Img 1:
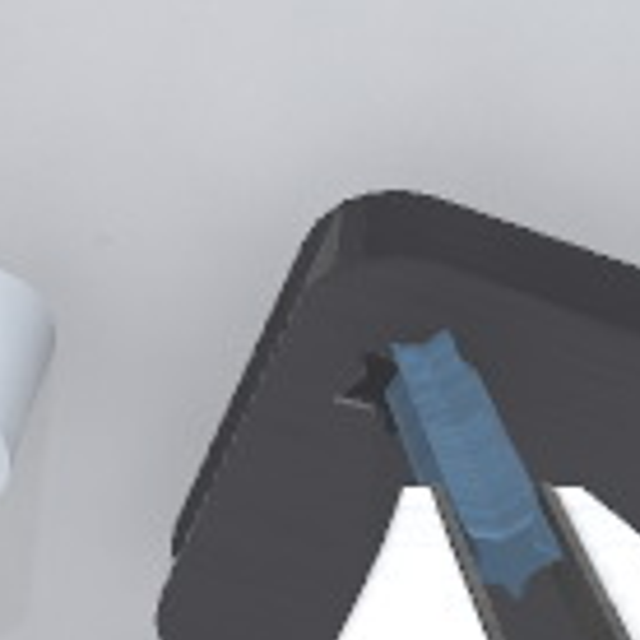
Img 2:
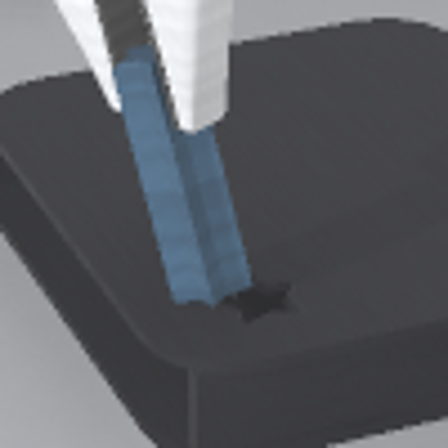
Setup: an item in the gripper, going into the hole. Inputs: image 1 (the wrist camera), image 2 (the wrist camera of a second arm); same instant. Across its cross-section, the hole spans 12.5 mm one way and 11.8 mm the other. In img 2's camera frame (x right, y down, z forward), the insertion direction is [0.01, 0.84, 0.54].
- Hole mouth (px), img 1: (394, 390)
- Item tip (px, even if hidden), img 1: (425, 365)
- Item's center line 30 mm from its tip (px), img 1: (498, 534)
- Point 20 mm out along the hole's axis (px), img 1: (389, 513)
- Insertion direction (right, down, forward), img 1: [0.21, -0.53, 0.82]
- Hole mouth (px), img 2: (257, 295)
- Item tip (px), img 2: (213, 291)
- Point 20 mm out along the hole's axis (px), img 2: (260, 158)
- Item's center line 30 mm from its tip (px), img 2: (157, 79)
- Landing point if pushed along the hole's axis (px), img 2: (213, 299)
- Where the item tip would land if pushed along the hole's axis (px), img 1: (425, 359)
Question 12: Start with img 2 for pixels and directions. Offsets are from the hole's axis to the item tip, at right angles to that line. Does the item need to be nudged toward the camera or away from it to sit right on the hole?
Away from it
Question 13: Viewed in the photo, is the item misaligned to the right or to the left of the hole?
Left
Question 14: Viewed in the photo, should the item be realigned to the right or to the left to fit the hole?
Right
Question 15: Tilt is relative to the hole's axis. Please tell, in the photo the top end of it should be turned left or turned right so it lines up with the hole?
right
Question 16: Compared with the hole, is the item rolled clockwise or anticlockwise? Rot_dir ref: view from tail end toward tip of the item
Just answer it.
Anticlockwise
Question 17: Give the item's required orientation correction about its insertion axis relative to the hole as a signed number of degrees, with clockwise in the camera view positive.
16°
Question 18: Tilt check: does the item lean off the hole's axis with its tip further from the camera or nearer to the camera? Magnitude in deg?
Nearer, 5°
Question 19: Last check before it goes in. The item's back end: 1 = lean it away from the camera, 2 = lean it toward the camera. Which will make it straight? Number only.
2
